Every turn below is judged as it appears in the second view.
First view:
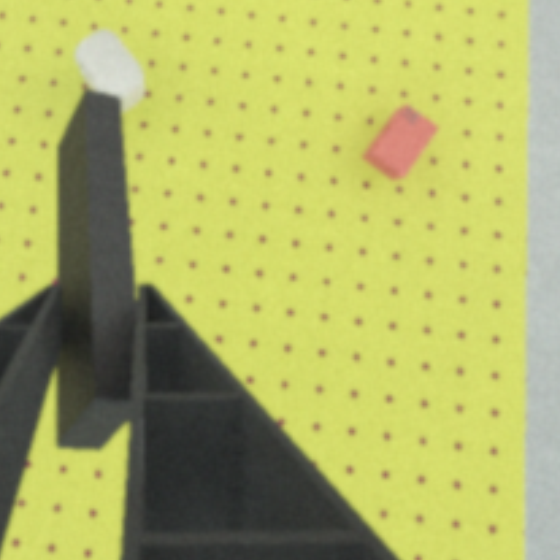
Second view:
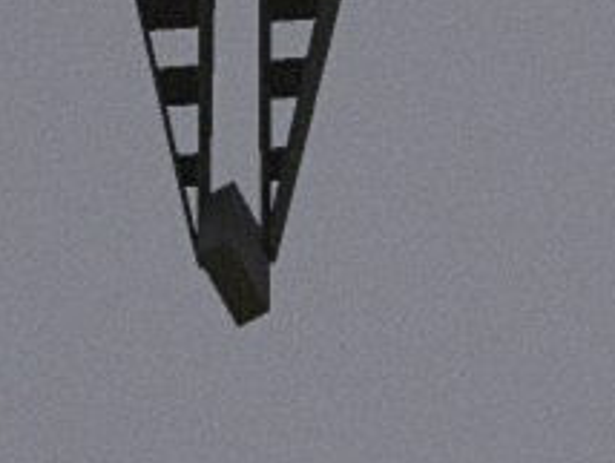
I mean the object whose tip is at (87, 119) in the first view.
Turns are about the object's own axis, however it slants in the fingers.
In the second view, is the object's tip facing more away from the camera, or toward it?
toward
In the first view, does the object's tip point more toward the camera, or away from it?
away
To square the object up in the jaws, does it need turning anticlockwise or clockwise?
clockwise
